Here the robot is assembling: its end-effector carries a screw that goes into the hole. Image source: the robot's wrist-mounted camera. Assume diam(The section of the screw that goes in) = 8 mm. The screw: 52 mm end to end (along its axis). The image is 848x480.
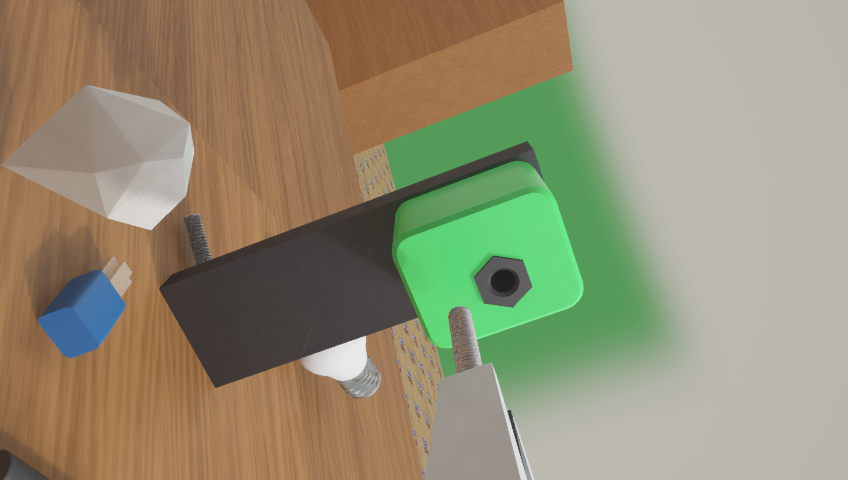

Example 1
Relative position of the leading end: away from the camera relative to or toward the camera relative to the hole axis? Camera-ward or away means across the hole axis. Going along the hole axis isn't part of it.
Away
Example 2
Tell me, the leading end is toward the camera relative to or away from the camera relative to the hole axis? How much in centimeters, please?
Away, 0.3 cm
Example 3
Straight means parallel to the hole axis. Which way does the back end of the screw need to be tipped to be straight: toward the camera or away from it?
The back end needs to be tipped toward the camera.
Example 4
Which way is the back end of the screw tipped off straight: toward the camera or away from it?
The back end is tipped away from the camera.
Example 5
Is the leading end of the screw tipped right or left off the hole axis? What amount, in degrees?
Left, 1°
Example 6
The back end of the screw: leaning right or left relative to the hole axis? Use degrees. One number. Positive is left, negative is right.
-1
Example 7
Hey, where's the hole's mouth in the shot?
(503, 282)
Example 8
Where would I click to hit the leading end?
(459, 315)
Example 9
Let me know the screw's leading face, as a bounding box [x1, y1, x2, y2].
[448, 305, 471, 325]
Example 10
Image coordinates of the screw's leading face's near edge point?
(457, 305)
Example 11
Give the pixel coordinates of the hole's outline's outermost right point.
(515, 280)
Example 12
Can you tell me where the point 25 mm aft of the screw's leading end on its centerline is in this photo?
(467, 359)
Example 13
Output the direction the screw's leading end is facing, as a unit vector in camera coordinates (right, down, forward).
[-0.04, -0.42, 0.91]
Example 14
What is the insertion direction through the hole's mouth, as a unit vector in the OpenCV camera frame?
[0.00, -0.34, 0.94]
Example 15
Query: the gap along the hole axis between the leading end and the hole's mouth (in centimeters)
1.2 cm
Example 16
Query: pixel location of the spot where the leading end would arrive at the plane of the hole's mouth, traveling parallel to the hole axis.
(457, 299)
